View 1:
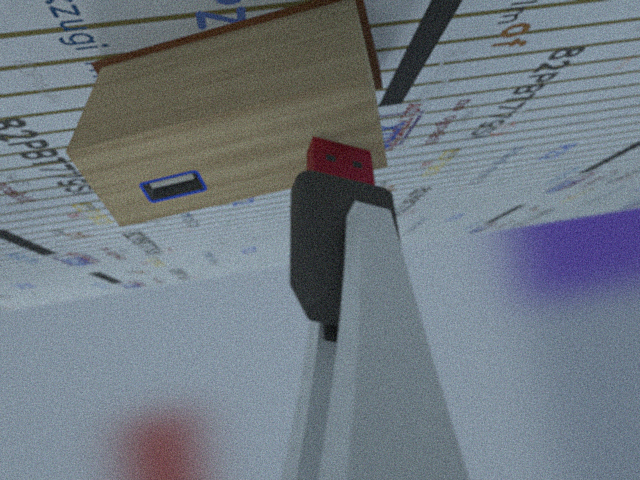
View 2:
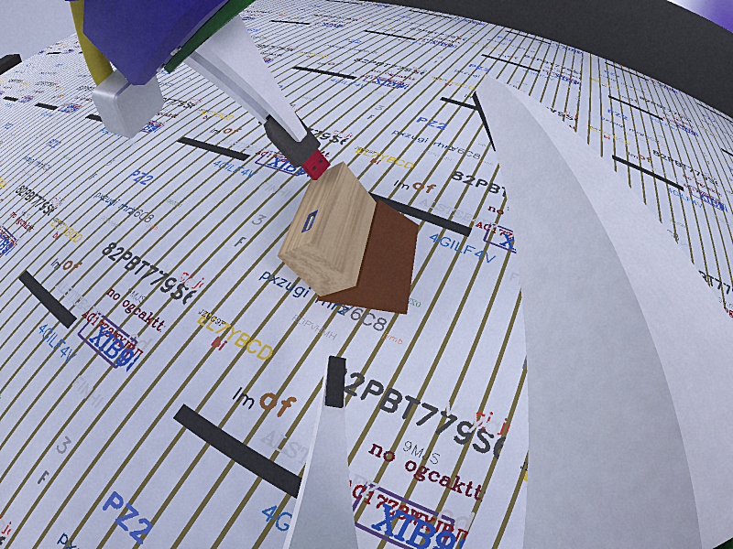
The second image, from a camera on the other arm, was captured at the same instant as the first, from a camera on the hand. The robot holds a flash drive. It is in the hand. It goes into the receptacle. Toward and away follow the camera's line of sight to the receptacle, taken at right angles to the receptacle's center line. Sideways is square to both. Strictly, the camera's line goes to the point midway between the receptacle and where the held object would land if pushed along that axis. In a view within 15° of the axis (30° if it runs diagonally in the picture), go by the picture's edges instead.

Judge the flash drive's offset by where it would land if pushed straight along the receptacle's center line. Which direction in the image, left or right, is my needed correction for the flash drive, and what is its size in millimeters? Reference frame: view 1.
Left, 32.7 mm
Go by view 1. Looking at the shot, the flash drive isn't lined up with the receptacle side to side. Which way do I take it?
Left
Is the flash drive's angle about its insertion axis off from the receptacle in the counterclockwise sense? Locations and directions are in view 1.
No.
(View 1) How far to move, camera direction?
16.0 mm away from the camera.
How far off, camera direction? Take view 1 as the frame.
16.0 mm too close to the camera.
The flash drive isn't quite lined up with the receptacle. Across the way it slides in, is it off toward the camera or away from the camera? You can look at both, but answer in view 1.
toward
